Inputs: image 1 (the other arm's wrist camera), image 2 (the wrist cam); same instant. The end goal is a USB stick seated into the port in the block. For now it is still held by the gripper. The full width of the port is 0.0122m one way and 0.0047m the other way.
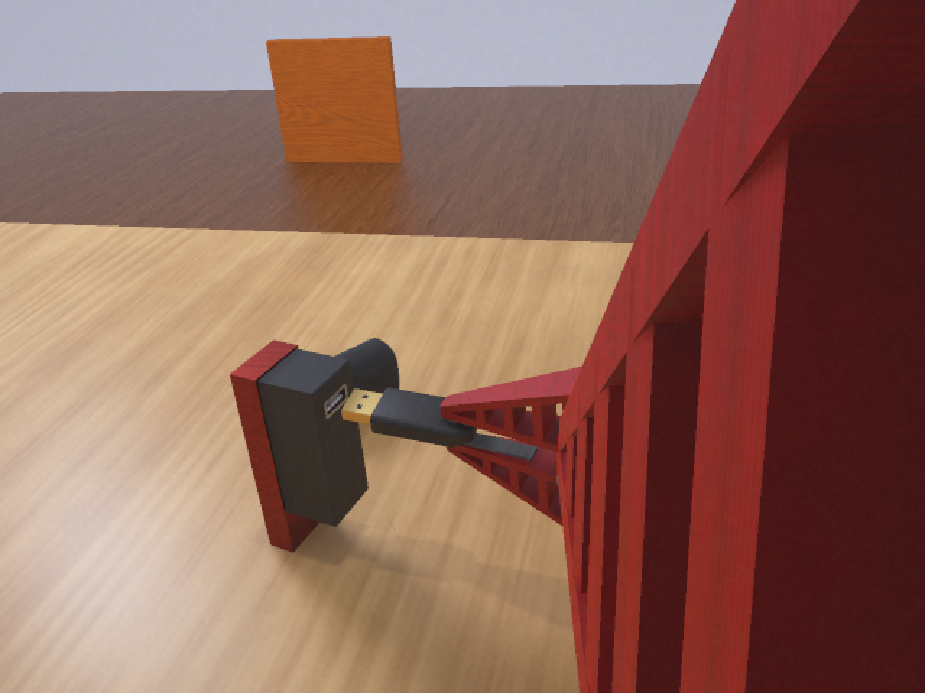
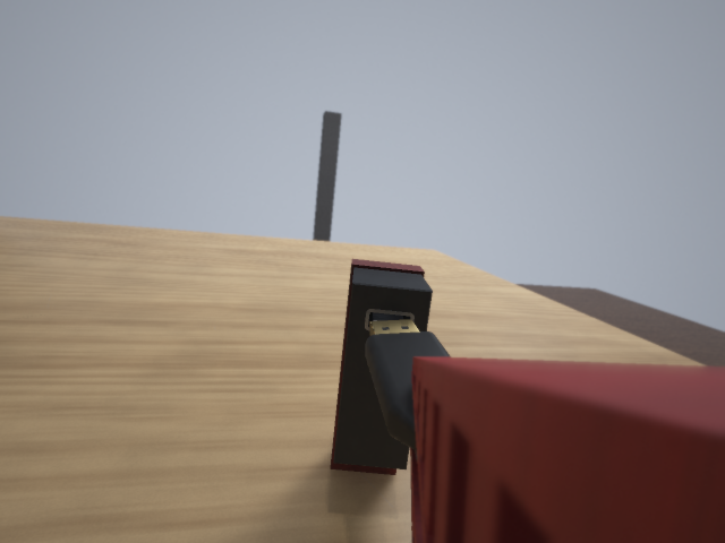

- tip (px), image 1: (348, 403)
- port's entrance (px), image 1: (336, 401)
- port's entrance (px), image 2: (389, 321)
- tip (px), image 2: (390, 327)
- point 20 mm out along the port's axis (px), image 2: (394, 348)
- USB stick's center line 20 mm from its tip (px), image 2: (408, 361)
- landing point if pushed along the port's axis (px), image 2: (389, 321)
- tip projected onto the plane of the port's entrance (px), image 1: (336, 400)
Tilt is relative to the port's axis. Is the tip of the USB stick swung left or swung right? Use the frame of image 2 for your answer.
It's swung left.
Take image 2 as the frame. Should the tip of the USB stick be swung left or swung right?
It should be swung right.
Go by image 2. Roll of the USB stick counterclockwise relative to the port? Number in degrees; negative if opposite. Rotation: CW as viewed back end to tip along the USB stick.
6
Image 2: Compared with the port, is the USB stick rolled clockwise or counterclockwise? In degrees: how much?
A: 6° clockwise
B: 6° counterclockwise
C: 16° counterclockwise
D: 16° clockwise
B
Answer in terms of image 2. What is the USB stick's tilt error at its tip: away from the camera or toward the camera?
The tip is off by 6° toward the camera.
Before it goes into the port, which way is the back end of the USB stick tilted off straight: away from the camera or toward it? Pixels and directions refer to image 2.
The back end is tilted 6° away from the camera.
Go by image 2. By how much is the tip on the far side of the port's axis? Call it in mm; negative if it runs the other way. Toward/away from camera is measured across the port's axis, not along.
-0.1
